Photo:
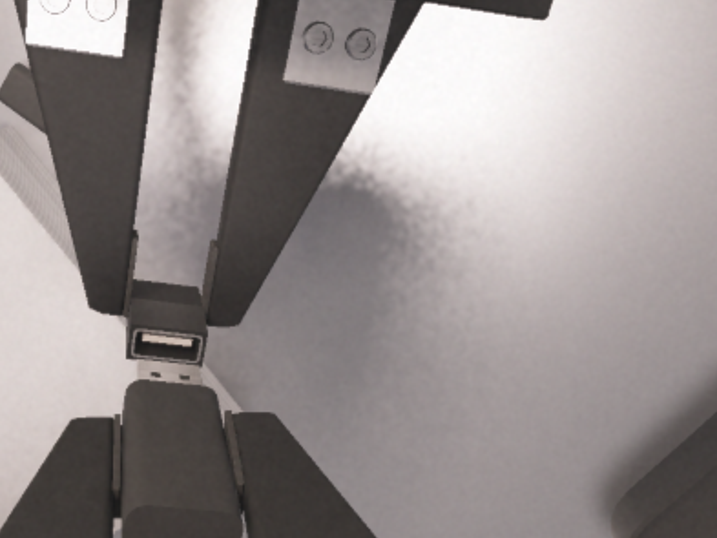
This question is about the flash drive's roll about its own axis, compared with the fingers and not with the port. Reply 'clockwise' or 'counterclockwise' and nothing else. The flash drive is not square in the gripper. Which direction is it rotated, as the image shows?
clockwise
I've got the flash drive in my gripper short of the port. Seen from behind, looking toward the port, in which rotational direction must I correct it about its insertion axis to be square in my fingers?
Counter-clockwise
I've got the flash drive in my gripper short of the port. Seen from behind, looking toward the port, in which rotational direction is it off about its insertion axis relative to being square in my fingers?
Clockwise
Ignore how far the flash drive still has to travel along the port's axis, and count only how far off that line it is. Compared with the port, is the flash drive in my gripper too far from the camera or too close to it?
It's too far from the camera.
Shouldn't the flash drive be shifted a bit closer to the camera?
Yes
